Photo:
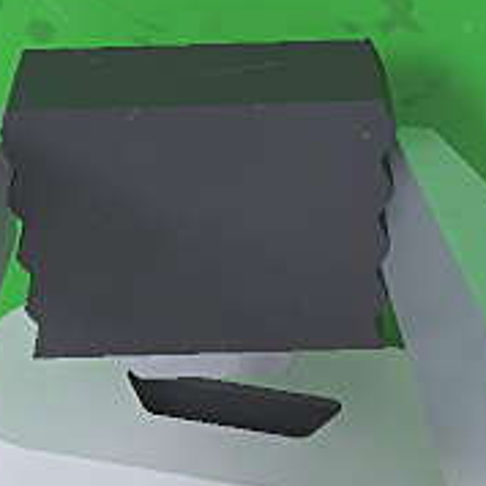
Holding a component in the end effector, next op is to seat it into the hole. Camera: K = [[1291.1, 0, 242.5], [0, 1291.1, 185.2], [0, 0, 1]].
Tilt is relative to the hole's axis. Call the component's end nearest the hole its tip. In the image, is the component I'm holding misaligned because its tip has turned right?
Yes
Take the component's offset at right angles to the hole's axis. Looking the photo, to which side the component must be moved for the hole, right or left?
Right
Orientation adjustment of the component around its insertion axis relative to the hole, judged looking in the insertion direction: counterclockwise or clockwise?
clockwise
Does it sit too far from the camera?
Yes.
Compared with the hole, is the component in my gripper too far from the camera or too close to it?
It's too far from the camera.
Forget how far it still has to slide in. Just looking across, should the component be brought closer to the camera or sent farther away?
closer
